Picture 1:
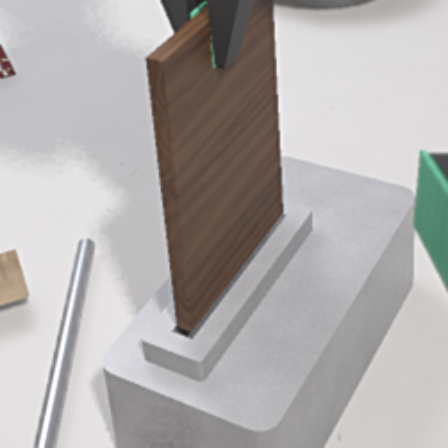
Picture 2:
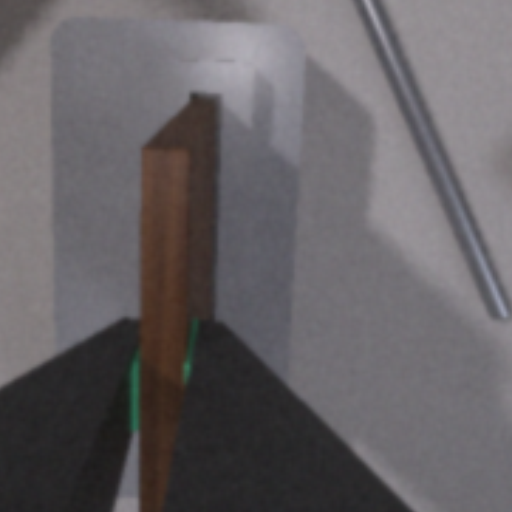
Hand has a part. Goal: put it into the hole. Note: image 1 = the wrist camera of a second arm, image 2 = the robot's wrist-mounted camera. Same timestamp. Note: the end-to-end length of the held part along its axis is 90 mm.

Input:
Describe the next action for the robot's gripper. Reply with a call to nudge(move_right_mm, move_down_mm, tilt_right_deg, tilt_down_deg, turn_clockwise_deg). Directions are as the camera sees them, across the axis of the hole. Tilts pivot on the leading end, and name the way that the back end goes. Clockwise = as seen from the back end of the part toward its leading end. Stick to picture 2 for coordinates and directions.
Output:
nudge(0.3, -0.2, 0, 0, 0)
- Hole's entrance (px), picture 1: x=233, y=269
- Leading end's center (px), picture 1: x=233, y=266
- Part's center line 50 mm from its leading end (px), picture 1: x=223, y=132
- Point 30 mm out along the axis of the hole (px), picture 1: x=226, y=191
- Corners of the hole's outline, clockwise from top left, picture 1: x=267, y=209, x=286, y=215, x=192, y=339, x=171, y=331
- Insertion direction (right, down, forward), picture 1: [0.08, 0.89, 0.45]
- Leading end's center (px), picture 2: x=201, y=234
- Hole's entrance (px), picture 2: x=202, y=232
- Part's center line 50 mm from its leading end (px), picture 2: x=185, y=305
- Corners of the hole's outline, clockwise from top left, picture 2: x=190, y=92, x=222, y=93, x=214, y=363, x=184, y=362
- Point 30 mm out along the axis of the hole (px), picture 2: x=194, y=268
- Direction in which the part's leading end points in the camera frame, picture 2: [0.00, -0.22, 0.98]
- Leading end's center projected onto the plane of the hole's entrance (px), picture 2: x=201, y=233
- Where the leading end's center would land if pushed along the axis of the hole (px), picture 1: x=234, y=269
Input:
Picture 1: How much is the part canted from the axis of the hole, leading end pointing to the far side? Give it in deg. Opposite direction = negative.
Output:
0
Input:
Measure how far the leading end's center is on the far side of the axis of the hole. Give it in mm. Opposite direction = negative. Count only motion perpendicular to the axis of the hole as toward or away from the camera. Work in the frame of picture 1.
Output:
0.0
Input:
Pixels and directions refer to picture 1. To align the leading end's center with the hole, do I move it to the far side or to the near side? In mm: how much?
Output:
0.0 mm
